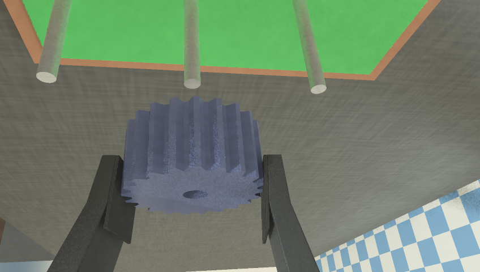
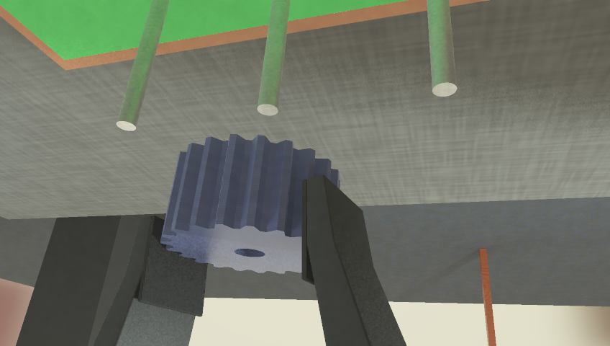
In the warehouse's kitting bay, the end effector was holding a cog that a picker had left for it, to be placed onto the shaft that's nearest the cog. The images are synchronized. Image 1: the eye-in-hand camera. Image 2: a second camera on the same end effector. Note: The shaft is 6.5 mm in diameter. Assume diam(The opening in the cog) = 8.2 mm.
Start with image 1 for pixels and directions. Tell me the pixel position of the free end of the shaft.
(192, 83)

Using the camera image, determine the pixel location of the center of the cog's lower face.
(194, 132)

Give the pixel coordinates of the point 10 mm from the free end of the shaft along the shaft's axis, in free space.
(192, 105)

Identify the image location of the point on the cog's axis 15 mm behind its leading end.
(194, 172)

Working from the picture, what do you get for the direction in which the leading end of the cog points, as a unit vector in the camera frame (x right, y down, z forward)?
[-0.08, -0.88, 0.47]

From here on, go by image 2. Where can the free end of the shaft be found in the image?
(267, 109)

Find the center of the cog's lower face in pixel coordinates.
(259, 174)

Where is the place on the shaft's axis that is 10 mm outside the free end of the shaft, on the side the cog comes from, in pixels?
(264, 138)

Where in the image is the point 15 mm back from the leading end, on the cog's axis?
(253, 224)

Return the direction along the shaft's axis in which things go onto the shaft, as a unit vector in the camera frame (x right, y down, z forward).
[0.07, -0.90, 0.43]

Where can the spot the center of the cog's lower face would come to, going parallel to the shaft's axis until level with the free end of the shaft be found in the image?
(267, 110)

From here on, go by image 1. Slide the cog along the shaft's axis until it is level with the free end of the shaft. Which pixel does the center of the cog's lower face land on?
(193, 83)

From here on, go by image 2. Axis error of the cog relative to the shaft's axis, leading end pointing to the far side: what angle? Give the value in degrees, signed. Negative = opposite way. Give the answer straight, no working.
0

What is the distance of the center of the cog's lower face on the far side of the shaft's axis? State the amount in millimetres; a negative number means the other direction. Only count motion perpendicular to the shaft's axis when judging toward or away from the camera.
0.5
